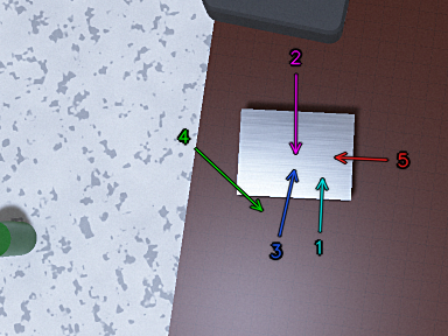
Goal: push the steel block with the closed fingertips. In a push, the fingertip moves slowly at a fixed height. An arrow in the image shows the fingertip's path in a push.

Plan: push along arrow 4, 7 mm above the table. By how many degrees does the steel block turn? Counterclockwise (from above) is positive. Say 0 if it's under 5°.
31
